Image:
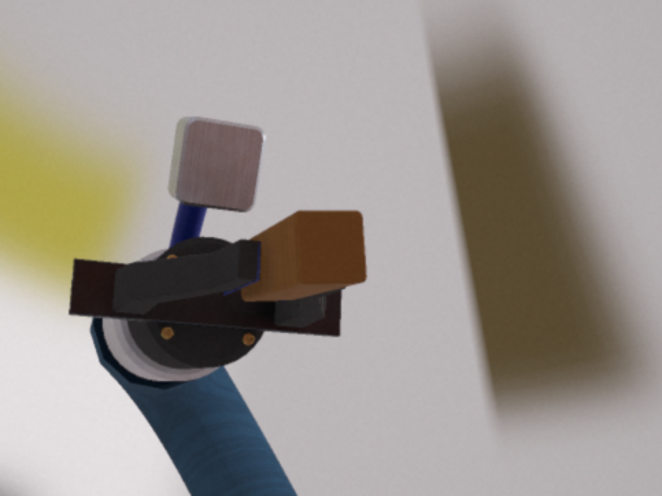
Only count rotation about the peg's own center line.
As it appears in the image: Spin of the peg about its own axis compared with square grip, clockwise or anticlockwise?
Anticlockwise
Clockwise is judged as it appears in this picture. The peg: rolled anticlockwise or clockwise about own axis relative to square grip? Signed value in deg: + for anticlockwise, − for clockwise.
+7
